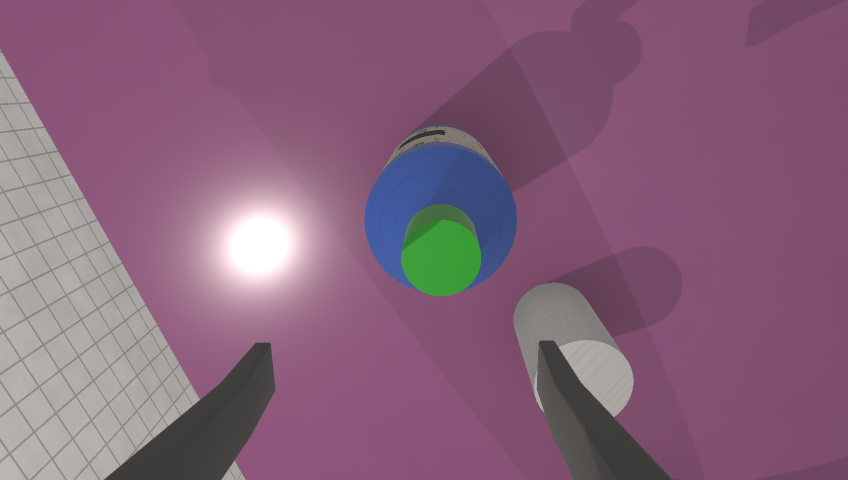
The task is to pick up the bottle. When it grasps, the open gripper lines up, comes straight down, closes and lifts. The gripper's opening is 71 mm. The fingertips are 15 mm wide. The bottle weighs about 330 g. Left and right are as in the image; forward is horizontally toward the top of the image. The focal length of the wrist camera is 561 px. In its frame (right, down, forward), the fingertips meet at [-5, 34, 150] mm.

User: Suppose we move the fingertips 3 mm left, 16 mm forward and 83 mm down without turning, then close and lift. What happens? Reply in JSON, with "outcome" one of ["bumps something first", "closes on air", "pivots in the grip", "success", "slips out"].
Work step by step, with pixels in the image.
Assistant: Open fingertips: [321, 231] and [497, 229]
Their height above the table: 138 mm
Way in: clear.
The fingers overlap it by 32 mm from their tips.
Width at the pads: 33 mm
Once gripped, the pads press on it about 25° from head-on.
Weight: about 330 g
Center of mass: [440, 199], 2 mm horizontally from the middle of where it's gripped
The pads can hold that.
Answer: {"outcome": "success"}

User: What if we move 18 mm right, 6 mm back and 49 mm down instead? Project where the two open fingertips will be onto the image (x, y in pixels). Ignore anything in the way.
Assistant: [364, 316] and [565, 315]

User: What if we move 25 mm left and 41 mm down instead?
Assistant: [233, 306] and [441, 305]
